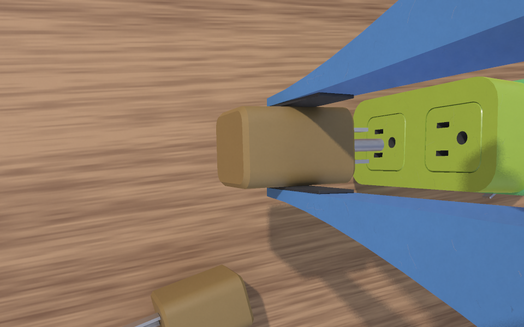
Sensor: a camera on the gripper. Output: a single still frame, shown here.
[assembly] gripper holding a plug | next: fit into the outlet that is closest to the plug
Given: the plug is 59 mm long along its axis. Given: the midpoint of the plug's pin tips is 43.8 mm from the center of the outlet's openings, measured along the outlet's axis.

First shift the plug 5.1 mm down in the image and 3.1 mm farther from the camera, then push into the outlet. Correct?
No. That move goes the wrong way. Tilt the plug's rear end 4.3 degrees up in the image, pivoting on its tip. Move the plug 5.1 mm up in the image and 3.1 mm farther from the camera. Then guide it straight in.
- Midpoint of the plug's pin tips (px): (372, 145)
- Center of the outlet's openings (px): (451, 138)
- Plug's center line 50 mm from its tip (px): (253, 148)
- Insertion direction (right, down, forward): [0.92, 0.04, 0.39]
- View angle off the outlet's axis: 44.5 degrees
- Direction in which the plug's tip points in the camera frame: [0.93, -0.03, 0.37]
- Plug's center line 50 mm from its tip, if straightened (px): (255, 137)
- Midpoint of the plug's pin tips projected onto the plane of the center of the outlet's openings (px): (455, 150)
